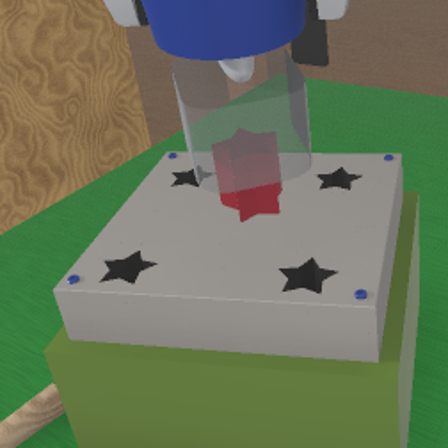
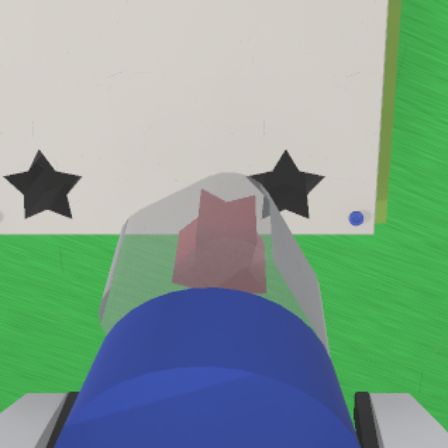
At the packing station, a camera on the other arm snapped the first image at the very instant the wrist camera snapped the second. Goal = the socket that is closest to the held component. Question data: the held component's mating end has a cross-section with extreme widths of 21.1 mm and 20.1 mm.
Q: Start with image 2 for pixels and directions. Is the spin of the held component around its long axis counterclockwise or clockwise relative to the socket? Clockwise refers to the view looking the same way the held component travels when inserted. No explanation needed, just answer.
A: counterclockwise

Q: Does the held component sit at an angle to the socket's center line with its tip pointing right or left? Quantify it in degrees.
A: left, 2.3 deg

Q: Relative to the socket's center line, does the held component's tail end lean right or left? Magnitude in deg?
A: right, 2.3 deg

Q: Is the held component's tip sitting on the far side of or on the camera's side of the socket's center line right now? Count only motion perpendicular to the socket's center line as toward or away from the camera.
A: camera's side

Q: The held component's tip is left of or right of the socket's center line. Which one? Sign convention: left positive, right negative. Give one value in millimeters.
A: 16

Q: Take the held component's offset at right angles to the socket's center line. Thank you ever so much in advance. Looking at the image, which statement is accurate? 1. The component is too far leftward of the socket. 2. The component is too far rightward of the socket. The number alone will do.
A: 1

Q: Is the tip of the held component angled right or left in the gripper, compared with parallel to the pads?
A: left

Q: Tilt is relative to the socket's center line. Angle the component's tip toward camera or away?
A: away

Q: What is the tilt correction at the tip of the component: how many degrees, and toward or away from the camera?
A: 4.8° away from the camera
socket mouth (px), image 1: [306, 276]
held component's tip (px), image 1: [254, 204]
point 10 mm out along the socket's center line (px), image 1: [303, 252]
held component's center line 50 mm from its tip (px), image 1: [234, 65]
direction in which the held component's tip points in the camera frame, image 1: [0.07, 0.82, 0.56]
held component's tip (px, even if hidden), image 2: [223, 222]
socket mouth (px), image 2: [285, 188]
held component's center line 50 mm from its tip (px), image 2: [217, 350]
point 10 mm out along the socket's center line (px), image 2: [286, 202]
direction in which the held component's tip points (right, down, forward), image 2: [-0.04, -0.51, 0.86]
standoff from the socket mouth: 28 mm
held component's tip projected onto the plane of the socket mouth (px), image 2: [229, 182]
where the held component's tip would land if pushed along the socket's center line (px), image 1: [264, 271]
